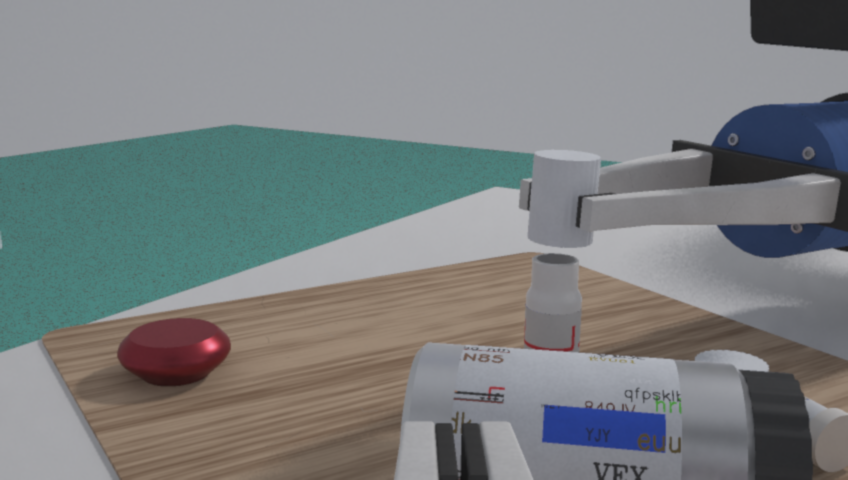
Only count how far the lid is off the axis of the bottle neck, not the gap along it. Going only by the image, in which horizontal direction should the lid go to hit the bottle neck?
Leftward
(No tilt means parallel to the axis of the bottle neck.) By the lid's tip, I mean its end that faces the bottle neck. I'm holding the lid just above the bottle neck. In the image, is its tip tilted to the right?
No
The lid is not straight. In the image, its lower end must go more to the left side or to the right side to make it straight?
right
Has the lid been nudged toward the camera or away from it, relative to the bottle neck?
Away from it
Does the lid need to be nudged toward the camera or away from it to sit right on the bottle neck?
Toward it
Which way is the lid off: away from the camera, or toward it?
away
